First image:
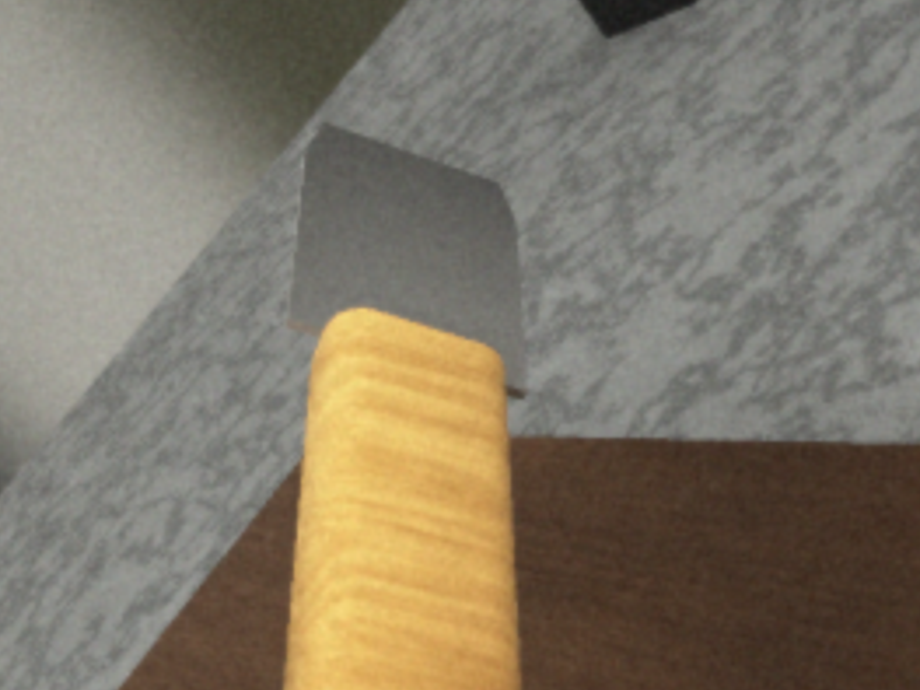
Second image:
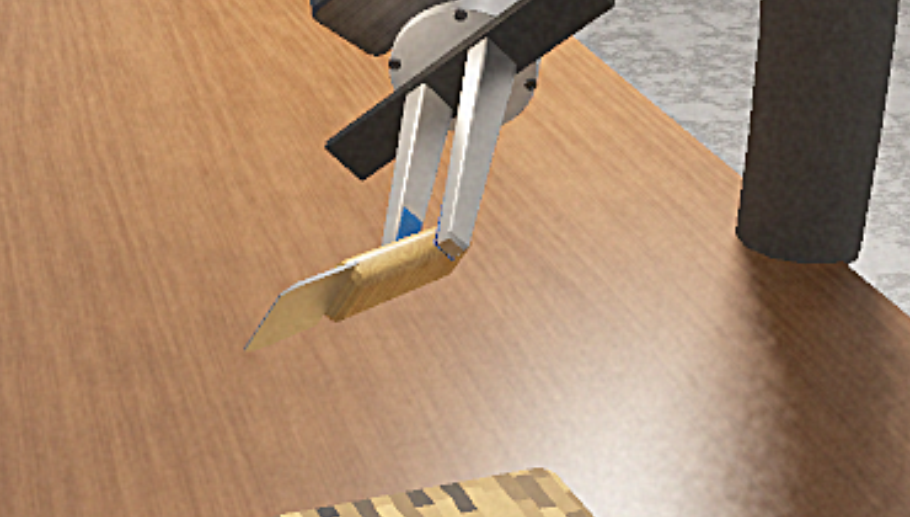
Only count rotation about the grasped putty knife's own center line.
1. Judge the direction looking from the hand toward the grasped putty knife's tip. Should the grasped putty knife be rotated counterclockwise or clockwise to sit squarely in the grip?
Counterclockwise
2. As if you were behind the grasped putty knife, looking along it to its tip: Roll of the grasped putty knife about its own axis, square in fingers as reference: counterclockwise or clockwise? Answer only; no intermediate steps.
Clockwise
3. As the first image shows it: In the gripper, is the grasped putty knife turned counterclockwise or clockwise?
Clockwise
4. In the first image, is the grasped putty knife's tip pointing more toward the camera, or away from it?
Away
